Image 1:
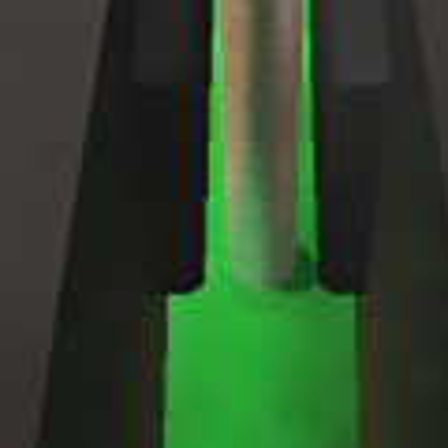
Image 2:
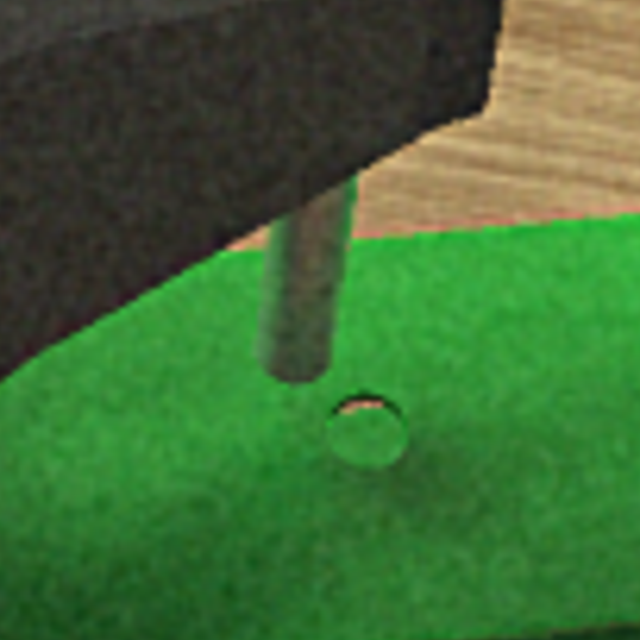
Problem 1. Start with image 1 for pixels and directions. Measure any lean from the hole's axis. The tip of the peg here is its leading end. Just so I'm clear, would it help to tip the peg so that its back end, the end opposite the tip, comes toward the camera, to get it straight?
Yes
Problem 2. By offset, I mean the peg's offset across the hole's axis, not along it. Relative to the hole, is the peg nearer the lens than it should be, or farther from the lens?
Nearer
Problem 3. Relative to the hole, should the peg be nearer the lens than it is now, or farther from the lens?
Farther
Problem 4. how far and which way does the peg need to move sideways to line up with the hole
2.6 mm right
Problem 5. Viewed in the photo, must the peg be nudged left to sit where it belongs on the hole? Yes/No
No
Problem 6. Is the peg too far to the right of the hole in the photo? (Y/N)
N
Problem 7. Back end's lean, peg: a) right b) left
b
